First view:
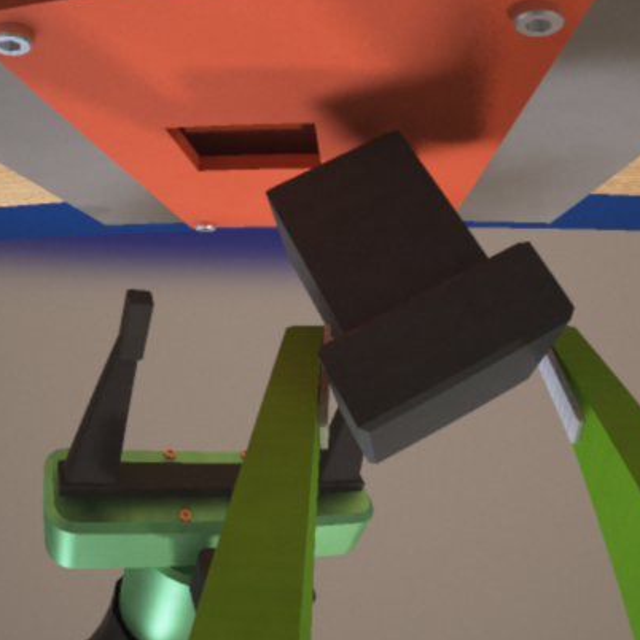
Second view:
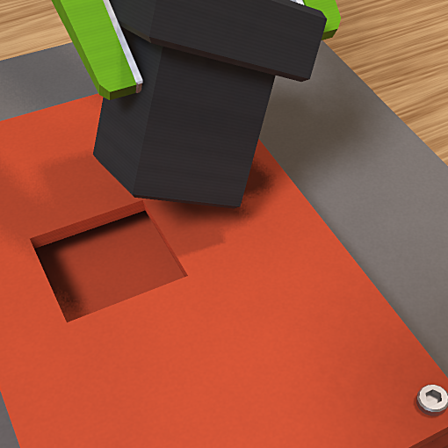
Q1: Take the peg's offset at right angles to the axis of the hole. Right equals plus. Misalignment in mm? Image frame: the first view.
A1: 15.4 mm
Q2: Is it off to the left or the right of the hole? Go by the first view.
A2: right
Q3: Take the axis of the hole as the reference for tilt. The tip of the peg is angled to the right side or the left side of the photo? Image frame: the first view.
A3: It is angled to the left side.
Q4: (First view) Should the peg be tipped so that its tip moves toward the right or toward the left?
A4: Its tip should move toward the right.
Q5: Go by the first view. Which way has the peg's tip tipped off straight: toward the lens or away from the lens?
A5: Away from the lens, by 20.9°.
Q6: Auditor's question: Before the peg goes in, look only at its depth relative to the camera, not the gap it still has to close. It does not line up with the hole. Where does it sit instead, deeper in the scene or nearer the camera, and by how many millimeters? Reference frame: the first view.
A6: Nearer the camera, 5.7 mm
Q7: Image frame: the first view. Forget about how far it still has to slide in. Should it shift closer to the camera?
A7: No
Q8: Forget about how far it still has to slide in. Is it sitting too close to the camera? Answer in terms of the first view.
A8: Yes
